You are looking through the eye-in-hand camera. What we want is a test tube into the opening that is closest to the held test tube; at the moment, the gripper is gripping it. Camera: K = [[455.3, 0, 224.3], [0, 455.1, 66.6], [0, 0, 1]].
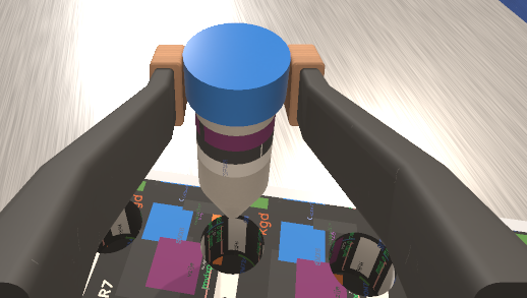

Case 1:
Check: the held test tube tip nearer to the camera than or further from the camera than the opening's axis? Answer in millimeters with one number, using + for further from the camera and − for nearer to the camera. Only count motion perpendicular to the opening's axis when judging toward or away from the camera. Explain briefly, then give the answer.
Lower end at [232, 211], opening at [232, 242]
Gap along the axis ≈ 18.6 mm
Pushed straight in, it lands at [232, 236]
Its miss has a component of 6.2 px further from the camera
Scale that way ≈ 2.22 px/mm
Offset = 6.2 / 2.22 = 2.8 mm
Final answer: 2.8

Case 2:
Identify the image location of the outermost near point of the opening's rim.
[231, 274]

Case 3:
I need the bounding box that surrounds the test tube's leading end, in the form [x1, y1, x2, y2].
[224, 204, 240, 218]
